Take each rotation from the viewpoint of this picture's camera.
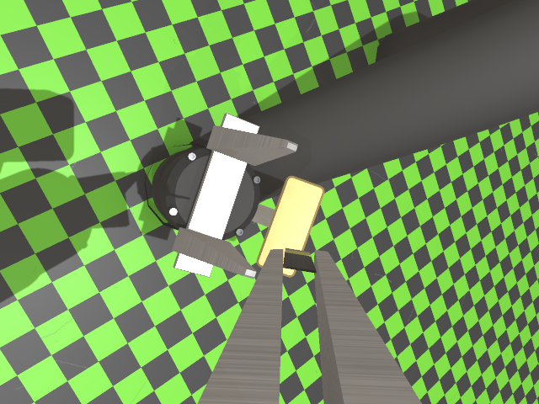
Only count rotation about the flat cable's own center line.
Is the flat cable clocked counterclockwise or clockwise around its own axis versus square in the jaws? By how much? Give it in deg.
Clockwise, 7.0°
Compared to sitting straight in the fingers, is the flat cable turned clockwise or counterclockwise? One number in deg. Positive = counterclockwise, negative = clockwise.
-7.0
